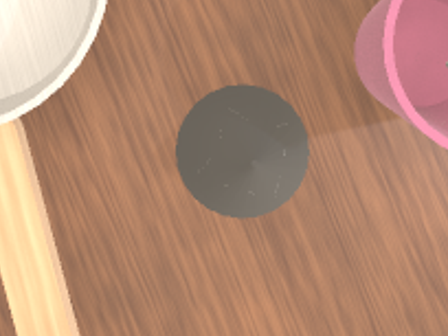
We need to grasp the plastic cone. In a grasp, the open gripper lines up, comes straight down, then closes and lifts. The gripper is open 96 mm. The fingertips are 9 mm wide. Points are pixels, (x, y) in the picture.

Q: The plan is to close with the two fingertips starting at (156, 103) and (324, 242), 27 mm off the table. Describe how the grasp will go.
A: It slips out of the fingers as they lift.
